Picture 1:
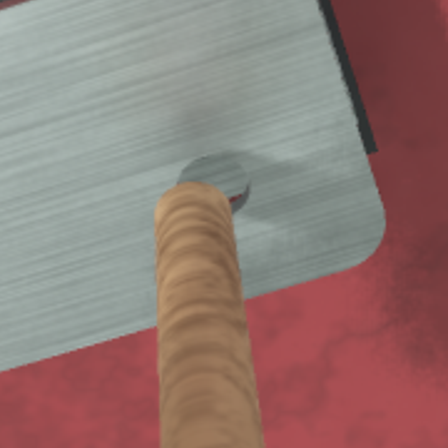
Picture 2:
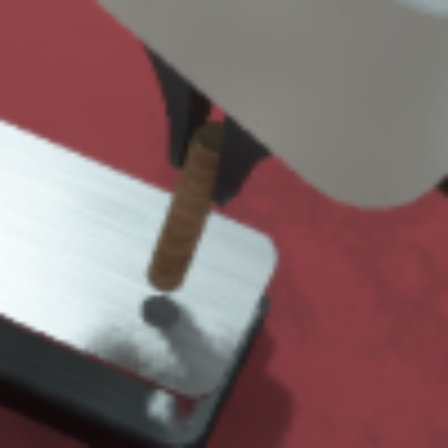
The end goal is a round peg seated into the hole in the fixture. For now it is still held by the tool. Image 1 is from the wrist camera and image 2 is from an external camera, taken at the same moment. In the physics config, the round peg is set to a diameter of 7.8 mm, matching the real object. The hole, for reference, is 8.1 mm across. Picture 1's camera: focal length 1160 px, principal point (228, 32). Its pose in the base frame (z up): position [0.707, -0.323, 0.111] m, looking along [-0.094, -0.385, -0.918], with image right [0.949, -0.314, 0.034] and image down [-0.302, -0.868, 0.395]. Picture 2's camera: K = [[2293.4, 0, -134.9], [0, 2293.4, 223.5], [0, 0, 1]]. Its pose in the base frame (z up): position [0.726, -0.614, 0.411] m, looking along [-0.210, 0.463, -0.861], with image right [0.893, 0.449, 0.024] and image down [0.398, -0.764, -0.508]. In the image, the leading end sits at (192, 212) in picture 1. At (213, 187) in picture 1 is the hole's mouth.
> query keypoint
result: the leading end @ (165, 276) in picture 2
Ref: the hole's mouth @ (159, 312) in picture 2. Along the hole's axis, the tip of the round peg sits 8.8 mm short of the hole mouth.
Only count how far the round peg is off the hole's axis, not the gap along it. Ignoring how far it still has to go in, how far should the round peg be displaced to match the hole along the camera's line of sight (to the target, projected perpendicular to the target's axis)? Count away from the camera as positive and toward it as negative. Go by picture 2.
-3.2 mm
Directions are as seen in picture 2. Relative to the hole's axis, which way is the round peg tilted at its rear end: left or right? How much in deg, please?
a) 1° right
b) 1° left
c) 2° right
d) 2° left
c
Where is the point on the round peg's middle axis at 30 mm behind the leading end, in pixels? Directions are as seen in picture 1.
(210, 418)
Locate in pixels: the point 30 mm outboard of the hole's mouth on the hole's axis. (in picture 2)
(181, 237)
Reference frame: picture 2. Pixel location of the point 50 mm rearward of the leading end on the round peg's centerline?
(211, 148)
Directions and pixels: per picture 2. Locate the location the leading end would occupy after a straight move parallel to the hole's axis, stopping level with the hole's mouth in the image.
(159, 297)
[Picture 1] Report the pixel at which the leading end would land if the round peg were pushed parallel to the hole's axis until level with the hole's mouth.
(192, 169)
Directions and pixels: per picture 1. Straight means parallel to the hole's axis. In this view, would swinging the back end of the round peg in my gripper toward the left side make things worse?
No
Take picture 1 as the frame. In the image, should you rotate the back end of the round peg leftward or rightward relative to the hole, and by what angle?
Leftward, 2°
